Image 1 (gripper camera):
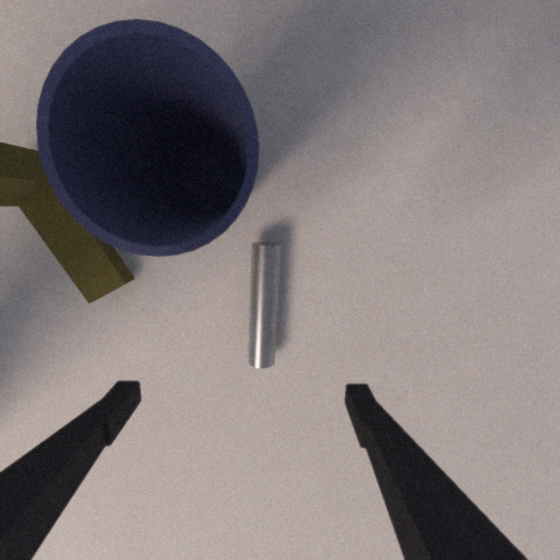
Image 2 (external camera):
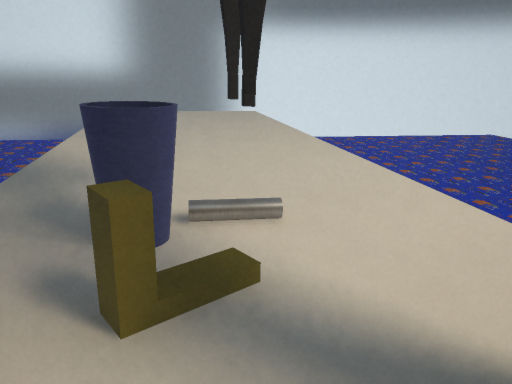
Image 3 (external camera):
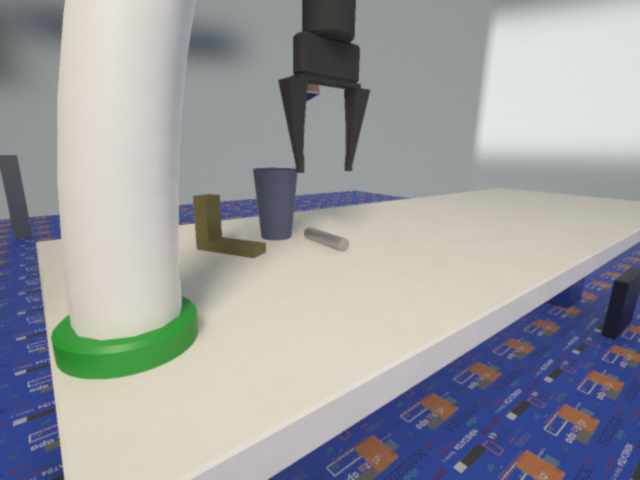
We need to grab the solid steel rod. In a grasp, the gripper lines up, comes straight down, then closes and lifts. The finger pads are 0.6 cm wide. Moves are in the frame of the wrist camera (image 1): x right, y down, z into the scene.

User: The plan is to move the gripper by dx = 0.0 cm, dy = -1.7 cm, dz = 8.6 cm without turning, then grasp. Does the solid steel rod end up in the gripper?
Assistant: No

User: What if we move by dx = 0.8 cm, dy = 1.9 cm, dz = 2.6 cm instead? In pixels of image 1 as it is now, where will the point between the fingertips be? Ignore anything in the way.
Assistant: [267, 412]

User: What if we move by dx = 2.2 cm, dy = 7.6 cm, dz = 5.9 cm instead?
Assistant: [295, 486]
